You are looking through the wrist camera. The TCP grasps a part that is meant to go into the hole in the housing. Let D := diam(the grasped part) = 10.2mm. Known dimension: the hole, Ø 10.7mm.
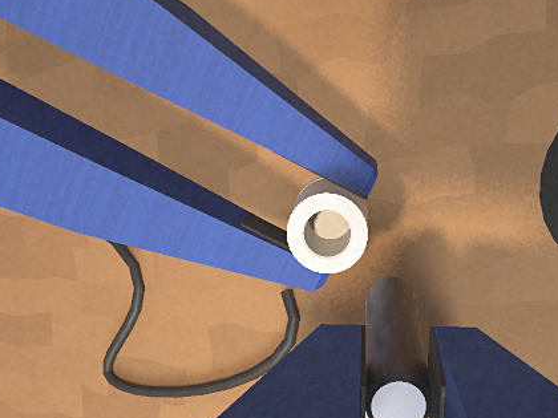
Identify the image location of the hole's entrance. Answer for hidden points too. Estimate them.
(327, 234)

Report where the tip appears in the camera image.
(390, 299)

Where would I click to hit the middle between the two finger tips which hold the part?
(396, 362)

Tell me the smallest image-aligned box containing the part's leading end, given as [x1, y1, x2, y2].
[370, 280, 410, 318]

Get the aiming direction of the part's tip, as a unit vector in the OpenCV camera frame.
[0.03, -0.43, 0.90]

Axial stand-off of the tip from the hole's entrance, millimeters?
Hard to tell from nearly end-on: probably 9 to 30 mm. A side view would help.

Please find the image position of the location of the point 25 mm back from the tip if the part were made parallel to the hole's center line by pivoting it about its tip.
(393, 342)

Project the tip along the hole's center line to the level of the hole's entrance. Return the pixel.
(388, 268)

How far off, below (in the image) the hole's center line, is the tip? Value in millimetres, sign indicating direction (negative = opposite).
7.7

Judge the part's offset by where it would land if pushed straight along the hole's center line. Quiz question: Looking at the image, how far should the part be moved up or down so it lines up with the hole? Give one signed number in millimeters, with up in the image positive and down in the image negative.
+7.7 mm

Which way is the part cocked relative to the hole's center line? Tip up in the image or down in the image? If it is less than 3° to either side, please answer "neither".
neither
